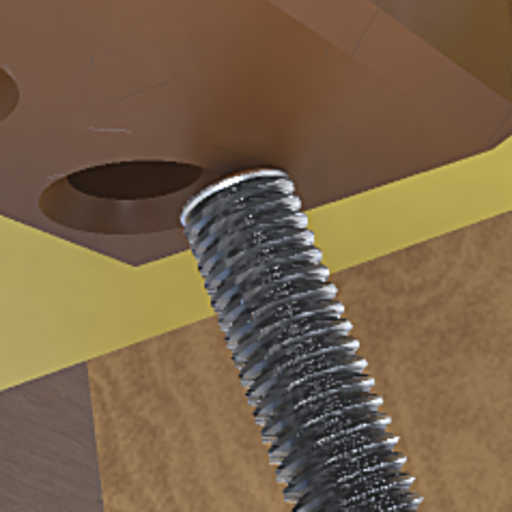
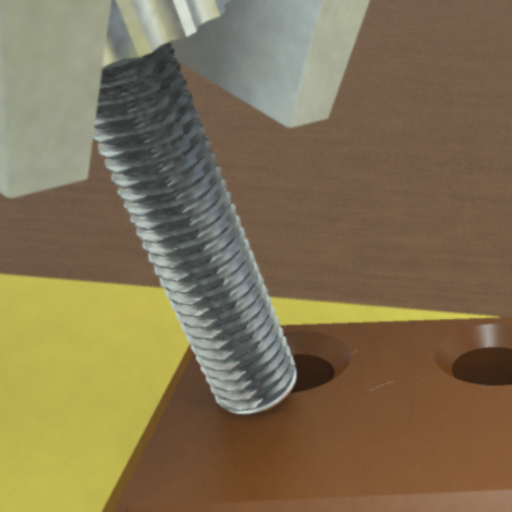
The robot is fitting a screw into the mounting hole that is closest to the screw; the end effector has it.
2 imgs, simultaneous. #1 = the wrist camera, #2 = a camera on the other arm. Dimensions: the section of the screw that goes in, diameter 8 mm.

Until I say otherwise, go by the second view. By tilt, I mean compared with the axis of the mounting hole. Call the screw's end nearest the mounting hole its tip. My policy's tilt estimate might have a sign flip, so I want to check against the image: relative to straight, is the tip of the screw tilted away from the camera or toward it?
The tip is tilted away from the camera.

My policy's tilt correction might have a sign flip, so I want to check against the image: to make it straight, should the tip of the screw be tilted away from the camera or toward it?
The tip should be tilted toward the camera.

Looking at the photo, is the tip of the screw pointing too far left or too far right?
It's pointing too far right.

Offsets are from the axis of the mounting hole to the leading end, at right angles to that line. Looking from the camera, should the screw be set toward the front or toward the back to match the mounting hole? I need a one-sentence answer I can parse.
It should be set toward the back.

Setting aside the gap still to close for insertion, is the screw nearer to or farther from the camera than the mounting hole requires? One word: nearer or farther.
nearer

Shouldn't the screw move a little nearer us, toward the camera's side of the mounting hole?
No

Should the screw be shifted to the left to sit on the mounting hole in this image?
No

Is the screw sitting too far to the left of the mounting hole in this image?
Yes
